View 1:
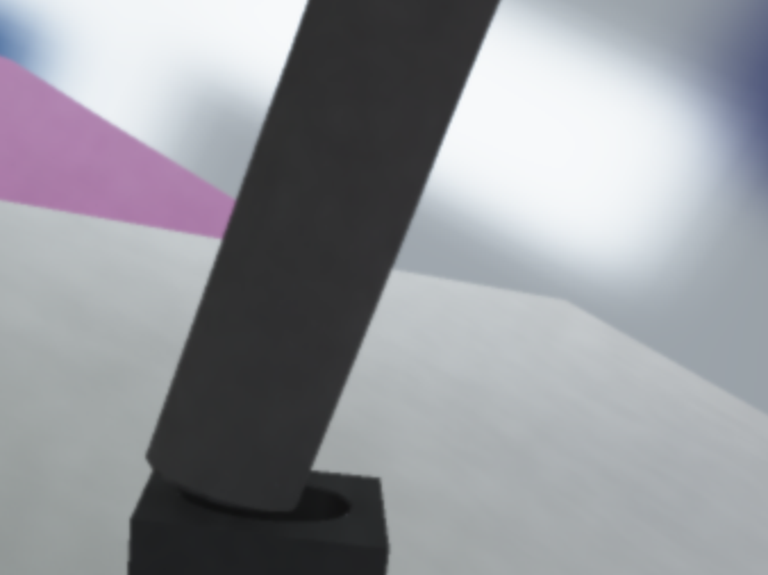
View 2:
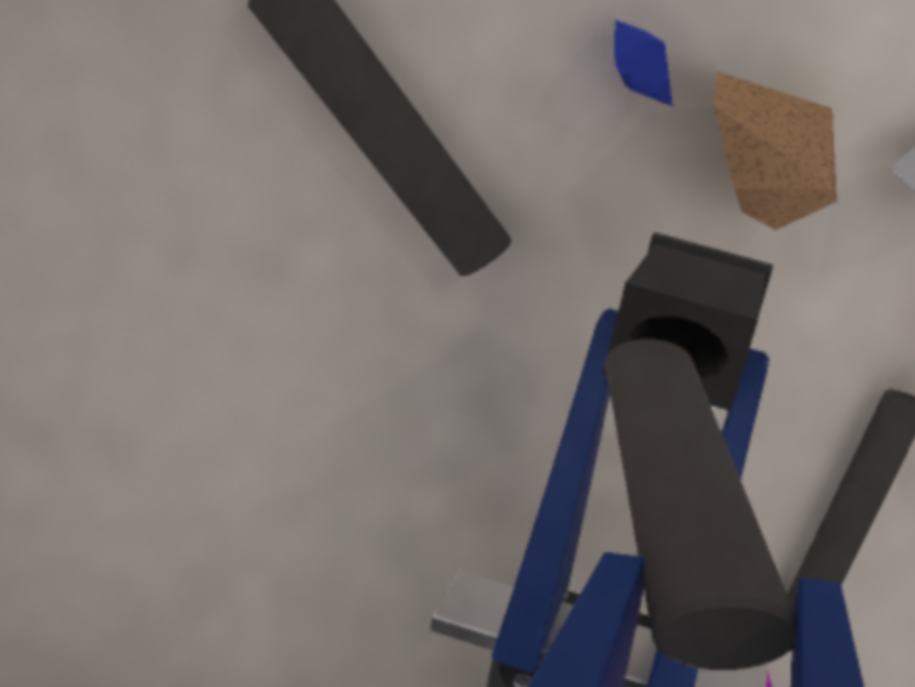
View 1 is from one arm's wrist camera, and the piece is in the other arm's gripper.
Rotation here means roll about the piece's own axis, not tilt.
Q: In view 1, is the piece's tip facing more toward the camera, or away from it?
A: away
